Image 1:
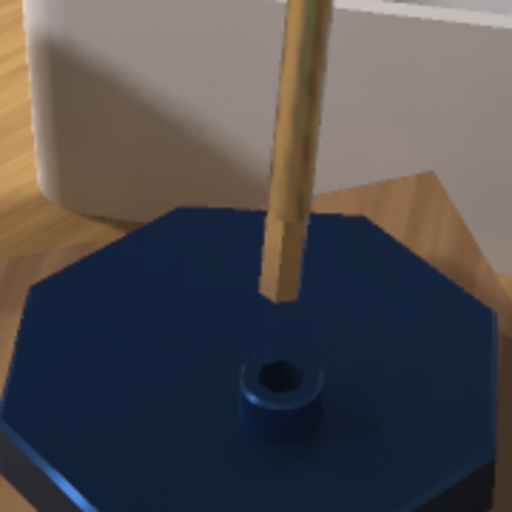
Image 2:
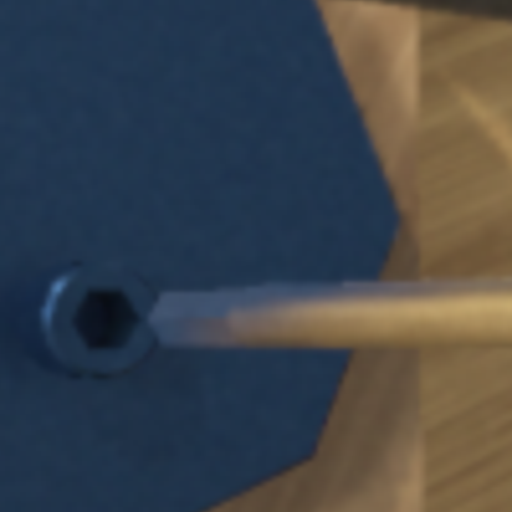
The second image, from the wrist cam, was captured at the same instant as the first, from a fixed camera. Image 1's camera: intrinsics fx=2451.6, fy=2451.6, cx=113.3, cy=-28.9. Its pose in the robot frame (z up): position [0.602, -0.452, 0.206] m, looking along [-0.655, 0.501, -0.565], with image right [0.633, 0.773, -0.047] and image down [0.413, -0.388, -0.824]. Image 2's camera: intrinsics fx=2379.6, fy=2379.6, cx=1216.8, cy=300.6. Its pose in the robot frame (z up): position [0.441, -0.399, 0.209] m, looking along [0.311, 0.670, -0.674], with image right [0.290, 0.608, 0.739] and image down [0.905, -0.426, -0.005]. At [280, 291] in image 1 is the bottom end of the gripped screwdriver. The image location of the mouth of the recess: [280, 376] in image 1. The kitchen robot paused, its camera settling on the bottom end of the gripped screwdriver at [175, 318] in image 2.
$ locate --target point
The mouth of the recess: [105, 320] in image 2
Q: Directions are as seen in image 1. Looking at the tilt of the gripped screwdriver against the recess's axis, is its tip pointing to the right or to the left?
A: left
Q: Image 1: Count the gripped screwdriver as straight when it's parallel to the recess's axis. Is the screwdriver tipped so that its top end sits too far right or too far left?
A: right
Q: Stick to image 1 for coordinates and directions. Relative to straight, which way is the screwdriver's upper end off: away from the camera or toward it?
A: Its upper end is off away from the camera.
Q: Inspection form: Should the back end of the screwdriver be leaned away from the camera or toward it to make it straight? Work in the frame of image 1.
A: The back end should be leaned 2° toward the camera.
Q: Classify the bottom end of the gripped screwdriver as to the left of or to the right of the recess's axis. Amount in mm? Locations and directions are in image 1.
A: 0.0 mm
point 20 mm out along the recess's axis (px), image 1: [279, 220]
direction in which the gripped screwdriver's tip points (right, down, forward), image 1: [-0.04, 0.84, 0.54]
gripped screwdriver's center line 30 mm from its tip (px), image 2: [442, 314]
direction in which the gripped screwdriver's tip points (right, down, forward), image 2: [-0.80, 0.01, 0.60]
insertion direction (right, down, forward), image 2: [-0.74, 0.01, 0.67]
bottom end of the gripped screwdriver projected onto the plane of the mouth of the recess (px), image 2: [106, 318]
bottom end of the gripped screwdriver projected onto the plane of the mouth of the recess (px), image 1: [281, 376]
